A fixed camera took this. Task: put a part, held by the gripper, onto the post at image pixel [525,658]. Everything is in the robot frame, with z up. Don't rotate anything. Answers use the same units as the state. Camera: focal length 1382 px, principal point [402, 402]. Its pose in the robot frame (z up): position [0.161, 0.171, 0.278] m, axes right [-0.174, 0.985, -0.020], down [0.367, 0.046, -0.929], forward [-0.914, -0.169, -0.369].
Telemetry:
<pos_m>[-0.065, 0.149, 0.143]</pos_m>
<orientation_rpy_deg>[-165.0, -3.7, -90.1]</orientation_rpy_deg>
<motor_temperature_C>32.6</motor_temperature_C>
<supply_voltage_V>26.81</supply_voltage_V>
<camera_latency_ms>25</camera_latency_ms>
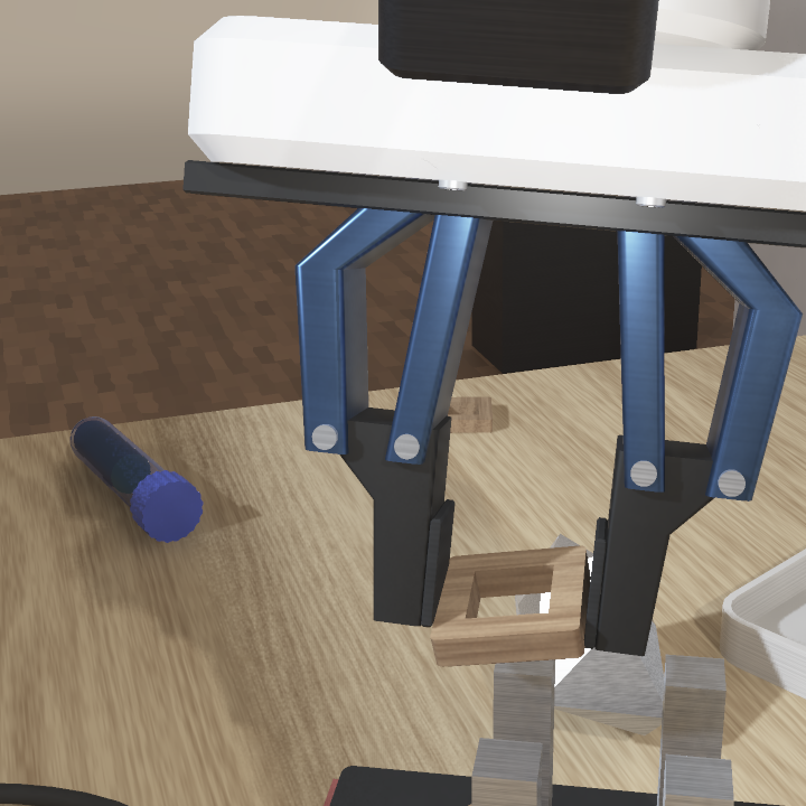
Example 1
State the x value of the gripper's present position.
-0.065 m
